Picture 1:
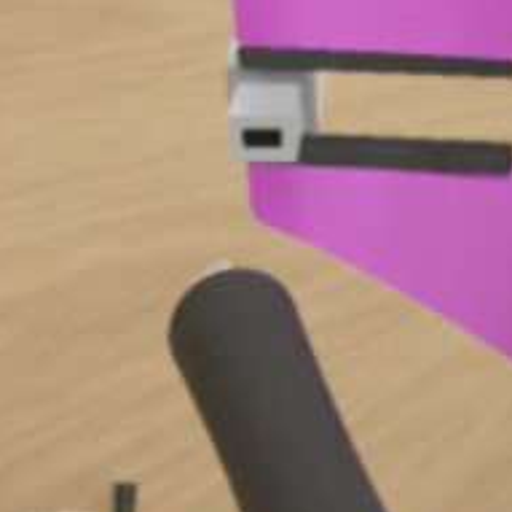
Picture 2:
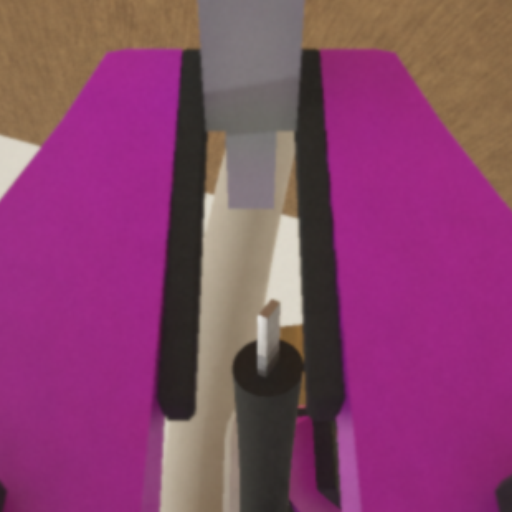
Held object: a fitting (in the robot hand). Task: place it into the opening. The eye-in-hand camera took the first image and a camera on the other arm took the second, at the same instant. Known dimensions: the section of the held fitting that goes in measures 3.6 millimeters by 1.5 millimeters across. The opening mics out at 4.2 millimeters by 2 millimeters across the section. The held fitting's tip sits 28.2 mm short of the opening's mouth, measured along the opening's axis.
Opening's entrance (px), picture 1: x=262, y=138
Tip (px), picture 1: x=211, y=277
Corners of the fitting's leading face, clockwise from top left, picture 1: x=188, y=283, x=223, y=257, x=234, y=271, x=198, y=297
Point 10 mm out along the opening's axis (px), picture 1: x=253, y=172
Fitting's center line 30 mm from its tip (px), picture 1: x=288, y=458
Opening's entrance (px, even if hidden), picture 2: x=251, y=181
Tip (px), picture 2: x=269, y=308
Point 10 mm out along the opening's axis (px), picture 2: x=251, y=240
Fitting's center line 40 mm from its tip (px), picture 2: x=264, y=498
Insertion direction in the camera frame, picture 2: [0.00, -0.71, -0.71]
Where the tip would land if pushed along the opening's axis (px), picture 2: x=274, y=165
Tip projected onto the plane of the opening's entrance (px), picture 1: x=243, y=163

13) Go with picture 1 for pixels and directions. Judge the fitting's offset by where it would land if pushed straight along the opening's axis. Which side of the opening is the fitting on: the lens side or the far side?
the far side

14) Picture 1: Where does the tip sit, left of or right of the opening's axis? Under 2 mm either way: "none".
none

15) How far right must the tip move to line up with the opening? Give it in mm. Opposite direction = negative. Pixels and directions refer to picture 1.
1

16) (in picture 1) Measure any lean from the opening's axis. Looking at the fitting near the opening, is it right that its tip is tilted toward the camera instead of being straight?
No

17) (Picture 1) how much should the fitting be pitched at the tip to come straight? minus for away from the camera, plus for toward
+6°

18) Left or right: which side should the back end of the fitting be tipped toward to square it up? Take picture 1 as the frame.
Left

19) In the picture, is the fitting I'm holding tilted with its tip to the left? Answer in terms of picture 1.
Yes

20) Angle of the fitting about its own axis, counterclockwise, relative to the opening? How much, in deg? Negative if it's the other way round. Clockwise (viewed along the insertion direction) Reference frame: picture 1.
30
